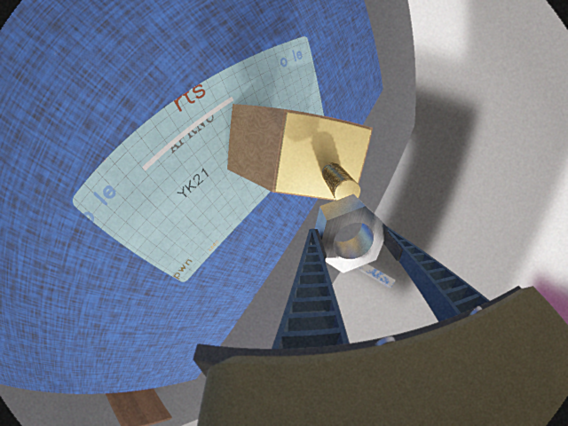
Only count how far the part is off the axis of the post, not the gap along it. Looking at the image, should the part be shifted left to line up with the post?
No
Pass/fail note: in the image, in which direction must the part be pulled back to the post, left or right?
Right
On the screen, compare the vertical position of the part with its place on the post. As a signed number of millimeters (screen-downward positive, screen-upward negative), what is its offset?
+5 mm
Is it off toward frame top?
No
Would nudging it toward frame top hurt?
No
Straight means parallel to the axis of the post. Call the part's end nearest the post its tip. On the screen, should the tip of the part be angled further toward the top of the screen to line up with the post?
Yes
